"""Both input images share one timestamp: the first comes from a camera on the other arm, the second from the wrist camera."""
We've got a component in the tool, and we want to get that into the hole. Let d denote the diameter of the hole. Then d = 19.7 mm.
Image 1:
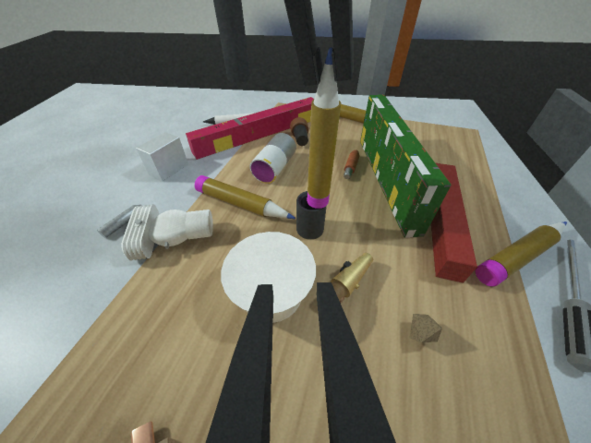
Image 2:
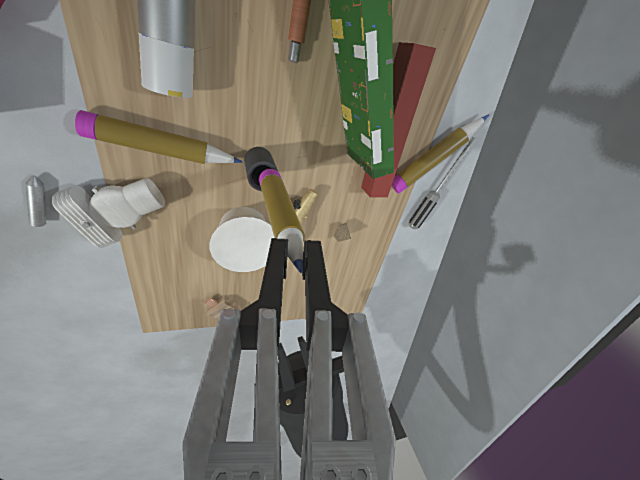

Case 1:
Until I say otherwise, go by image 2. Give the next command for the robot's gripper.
Move the component 5.0 mm left and 2.8 mm towards the camera. Then guide it straight in.
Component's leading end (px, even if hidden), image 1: [317, 201]
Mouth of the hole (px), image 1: [311, 200]
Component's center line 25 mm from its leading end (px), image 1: [319, 179]
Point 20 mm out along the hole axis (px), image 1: [312, 183]
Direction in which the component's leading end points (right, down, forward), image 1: [0.01, 0.69, 0.73]
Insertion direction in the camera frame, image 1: [0.01, 0.70, 0.71]
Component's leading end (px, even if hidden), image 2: [270, 179]
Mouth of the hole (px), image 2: [263, 176]
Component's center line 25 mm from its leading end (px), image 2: [274, 192]
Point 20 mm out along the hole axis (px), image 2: [266, 186]
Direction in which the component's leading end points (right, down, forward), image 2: [-0.26, -0.60, 0.75]
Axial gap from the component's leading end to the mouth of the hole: 1.4 mm
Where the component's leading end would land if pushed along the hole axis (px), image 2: [269, 178]
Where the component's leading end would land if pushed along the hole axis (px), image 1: [317, 202]
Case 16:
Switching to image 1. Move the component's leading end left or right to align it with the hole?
Left
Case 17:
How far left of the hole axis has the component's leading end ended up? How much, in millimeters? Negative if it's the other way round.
-5.4
